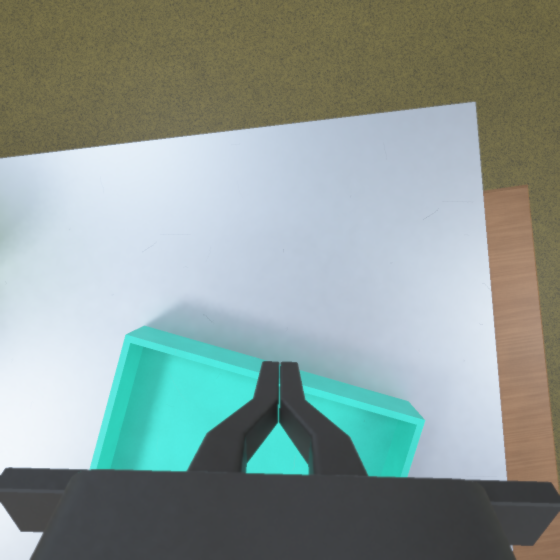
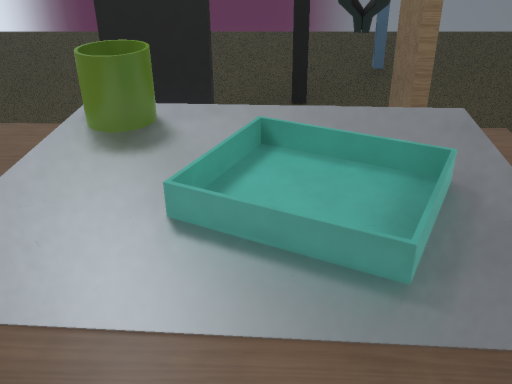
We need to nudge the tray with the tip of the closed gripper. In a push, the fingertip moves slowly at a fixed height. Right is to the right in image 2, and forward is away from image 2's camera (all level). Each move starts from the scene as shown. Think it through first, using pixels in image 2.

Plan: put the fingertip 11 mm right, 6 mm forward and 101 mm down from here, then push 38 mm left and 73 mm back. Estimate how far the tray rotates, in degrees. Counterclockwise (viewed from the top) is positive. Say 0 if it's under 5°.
Center of mass: [317, 188]
Path: [362, 134] to [333, 167]
Looking along the push, its line passes 2 mm left of the center of mass.
That leaves almost no lever to turn it.
Answer: 0

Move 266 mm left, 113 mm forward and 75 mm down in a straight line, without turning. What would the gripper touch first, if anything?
Path of the gripper's tip: [362, 27] to [102, 78]
Height above the table: 115 mm to 40 mm
After 216 mm, a finger hits the mug at [138, 52].
Answer: The mug

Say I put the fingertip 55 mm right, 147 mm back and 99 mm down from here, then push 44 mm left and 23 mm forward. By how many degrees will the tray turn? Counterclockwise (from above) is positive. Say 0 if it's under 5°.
Center of mass: [317, 188]
Path: [466, 212] to [396, 197]
Looking along the push, its line passes 1 mm right of the center of mass.
That leaves almost no lever to turn it.
Answer: 0

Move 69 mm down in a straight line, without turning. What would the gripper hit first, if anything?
Path of the gripper's tip: [362, 27] to [355, 104]
Height above the table: 115 mm to 46 mm
Nothing is in the way.
Answer: Nothing

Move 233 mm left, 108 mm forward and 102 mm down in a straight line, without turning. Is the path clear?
Path of the gripper's tip: [362, 27] to [134, 103]
Height above the table: 115 mm to 12 mm
After 182 mm, the body of the gripper hits the mug at [125, 54].
Answer: No.
